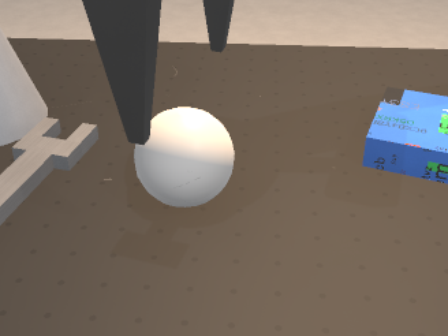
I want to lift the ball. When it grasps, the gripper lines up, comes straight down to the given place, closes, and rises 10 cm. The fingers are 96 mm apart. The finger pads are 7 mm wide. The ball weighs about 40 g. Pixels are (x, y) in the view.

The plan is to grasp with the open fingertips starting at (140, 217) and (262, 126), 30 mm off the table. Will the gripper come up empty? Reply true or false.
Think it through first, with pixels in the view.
Way in: clear.
The fingers overlap it by 15 mm from their tips.
They only catch its edge, so the first finger pushes it aside.
Answer: true
